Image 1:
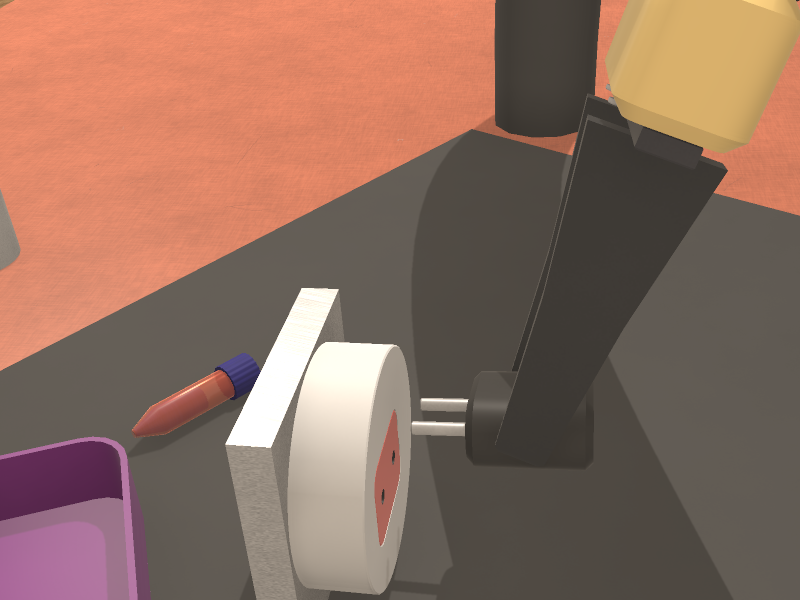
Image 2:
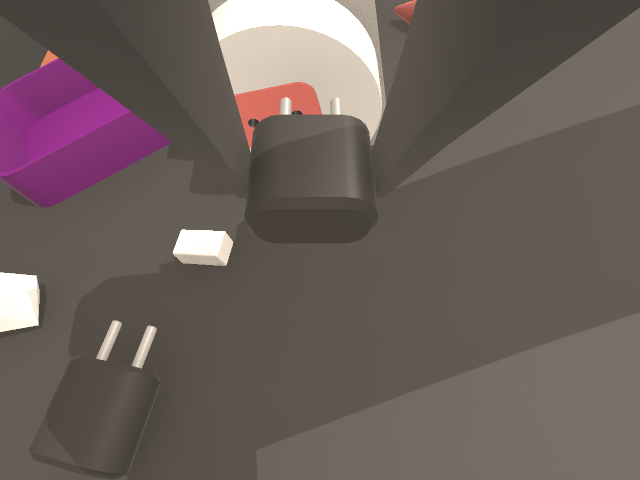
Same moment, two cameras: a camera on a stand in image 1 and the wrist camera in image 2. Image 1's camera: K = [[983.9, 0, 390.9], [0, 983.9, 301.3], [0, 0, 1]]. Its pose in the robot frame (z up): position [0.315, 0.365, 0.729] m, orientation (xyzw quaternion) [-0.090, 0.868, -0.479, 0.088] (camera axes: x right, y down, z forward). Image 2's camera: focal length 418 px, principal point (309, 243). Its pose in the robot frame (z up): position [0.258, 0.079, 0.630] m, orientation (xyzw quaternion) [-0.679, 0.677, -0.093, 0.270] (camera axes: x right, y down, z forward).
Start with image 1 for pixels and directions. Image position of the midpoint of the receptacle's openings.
(388, 476)
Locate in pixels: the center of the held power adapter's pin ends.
(416, 415)
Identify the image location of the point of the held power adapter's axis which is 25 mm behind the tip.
(490, 417)
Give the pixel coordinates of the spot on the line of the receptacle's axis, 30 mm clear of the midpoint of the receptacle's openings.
(480, 483)
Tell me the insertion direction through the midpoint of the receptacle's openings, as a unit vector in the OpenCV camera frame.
[-0.98, -0.04, 0.19]
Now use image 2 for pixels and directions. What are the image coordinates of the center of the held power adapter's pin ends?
(310, 101)
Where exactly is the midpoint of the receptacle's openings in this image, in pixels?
(275, 119)
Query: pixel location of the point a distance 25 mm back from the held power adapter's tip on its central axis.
(311, 149)
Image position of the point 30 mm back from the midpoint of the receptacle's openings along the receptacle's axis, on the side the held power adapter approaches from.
(271, 174)
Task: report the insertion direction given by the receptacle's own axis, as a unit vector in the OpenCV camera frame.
[0.00, -0.86, 0.51]
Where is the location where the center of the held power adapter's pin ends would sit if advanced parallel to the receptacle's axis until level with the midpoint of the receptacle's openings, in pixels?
(310, 89)
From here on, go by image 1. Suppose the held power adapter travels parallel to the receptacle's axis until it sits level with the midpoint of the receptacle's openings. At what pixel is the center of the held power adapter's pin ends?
(395, 414)
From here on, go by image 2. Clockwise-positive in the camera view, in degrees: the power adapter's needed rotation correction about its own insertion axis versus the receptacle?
-14°
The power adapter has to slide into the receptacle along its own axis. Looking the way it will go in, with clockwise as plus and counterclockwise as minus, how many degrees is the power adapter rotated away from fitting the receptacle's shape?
+14°
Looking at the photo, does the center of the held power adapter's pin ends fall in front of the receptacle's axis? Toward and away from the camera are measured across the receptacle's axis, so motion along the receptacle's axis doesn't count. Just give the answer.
Yes
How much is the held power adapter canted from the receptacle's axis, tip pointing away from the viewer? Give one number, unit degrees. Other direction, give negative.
2
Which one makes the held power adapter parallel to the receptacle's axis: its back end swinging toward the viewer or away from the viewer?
Away
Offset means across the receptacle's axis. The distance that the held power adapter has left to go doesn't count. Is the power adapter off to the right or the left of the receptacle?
It's off to the right.
